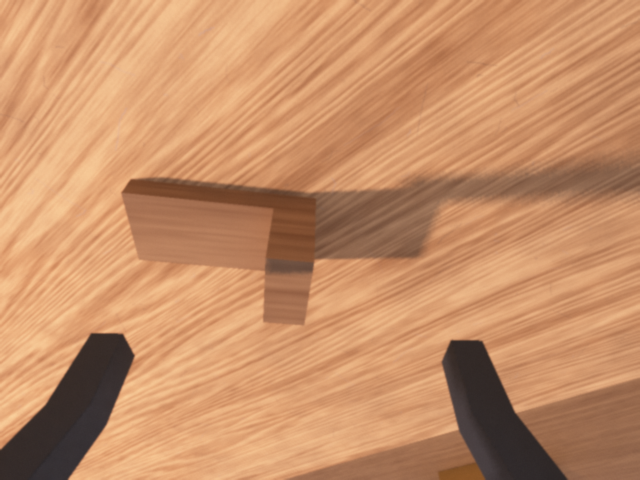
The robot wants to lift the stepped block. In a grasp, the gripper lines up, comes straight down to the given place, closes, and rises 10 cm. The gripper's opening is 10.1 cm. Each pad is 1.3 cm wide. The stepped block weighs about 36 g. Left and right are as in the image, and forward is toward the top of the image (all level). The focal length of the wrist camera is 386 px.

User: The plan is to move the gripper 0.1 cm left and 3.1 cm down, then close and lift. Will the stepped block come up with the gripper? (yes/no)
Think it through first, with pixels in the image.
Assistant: Open fingertips: [158, 273] and [424, 279]
Their height above the table: 4.6 cm
Way in: clear.
Between the pads: nothing. They close 0.4 cm short of it.
Answer: no
